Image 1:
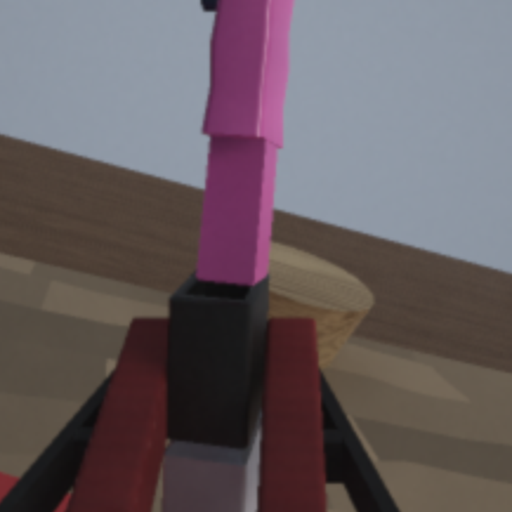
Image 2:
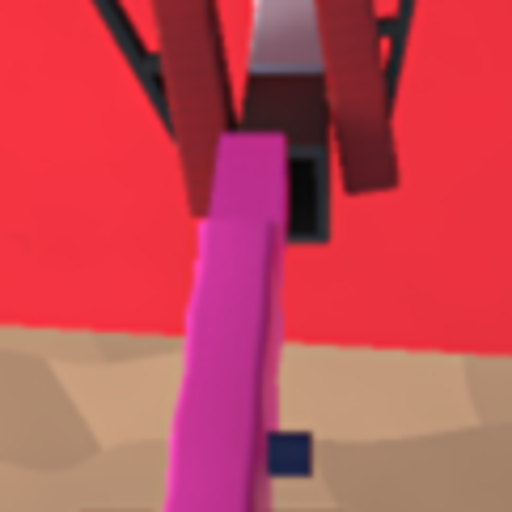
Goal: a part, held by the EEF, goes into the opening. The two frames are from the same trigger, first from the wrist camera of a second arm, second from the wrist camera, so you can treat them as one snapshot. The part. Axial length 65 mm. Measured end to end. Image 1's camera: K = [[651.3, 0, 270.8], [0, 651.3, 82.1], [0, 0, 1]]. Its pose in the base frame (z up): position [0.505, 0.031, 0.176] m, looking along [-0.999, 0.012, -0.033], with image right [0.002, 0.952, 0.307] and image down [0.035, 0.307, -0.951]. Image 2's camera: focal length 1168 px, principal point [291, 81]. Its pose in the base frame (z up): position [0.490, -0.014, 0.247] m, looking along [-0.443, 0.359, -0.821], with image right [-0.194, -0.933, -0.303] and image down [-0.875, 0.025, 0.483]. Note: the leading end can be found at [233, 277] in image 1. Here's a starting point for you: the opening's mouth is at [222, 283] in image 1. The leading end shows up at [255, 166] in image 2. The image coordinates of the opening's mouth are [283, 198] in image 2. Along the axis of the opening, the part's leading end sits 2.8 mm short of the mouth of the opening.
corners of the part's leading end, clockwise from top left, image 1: [197, 279], [216, 271], [265, 276], [252, 285]
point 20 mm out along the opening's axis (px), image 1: [227, 130]
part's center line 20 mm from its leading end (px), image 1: [248, 113]
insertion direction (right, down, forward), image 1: [-0.04, 1.00, 0.02]
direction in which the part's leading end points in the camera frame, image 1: [-0.08, 0.98, -0.17]
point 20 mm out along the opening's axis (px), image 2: [275, 315]
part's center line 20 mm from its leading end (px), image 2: [240, 313]
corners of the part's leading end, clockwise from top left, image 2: [222, 134], [283, 134], [286, 196], [228, 196]
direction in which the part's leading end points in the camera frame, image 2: [0.04, -0.63, 0.77]
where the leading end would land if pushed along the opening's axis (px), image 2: [256, 152]
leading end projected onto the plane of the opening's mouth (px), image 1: [232, 301]

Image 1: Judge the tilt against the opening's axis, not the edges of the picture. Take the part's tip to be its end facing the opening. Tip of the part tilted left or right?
Left

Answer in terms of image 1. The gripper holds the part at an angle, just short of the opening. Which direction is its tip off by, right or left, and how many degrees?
Left, 3 degrees

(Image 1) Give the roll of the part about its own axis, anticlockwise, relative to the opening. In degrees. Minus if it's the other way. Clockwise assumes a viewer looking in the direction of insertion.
0

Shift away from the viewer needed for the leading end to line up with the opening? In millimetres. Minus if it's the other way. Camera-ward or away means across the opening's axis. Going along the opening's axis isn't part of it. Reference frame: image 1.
6.5

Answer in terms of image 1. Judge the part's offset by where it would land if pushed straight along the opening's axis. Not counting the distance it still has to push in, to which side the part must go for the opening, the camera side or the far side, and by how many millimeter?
To the far side, 6.5 mm.

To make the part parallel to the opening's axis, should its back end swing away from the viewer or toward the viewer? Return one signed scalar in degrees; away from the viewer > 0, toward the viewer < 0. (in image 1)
-10

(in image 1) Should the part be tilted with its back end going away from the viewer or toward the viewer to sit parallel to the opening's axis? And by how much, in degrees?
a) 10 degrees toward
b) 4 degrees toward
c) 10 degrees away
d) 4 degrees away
a
